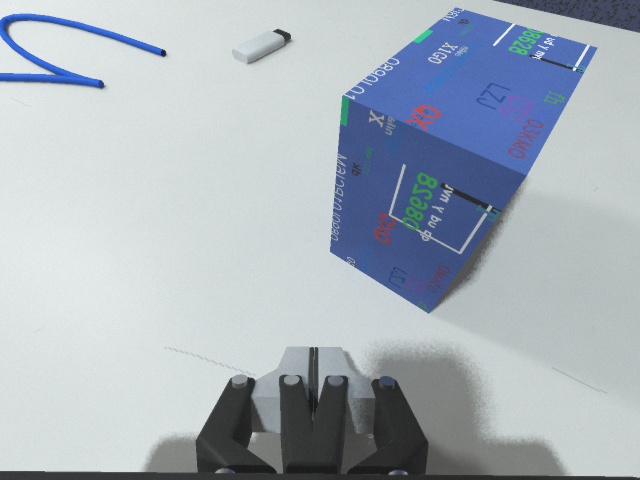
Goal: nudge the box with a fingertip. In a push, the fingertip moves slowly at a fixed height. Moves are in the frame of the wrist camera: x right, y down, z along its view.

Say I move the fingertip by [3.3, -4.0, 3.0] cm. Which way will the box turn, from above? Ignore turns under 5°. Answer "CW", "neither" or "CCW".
neither
